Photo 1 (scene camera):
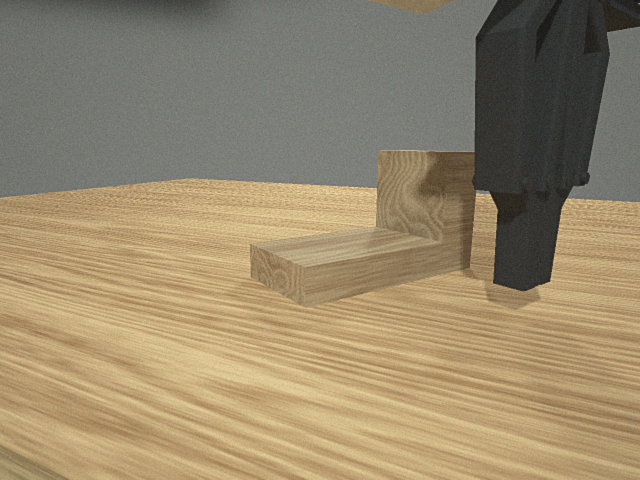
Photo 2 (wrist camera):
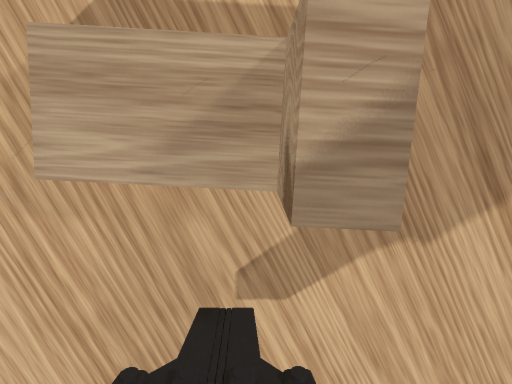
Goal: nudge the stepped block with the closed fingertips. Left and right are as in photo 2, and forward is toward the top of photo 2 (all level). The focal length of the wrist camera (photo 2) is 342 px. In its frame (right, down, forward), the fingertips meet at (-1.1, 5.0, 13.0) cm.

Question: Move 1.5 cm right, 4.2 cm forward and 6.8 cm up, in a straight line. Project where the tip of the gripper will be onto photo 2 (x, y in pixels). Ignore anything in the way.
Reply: (285, 311)

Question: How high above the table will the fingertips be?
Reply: 8.1 cm

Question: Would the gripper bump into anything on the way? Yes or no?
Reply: No

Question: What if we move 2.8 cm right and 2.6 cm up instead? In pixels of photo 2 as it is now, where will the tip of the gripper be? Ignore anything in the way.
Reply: (310, 369)

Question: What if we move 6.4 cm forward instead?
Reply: (223, 153)

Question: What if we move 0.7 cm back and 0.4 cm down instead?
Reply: (227, 332)
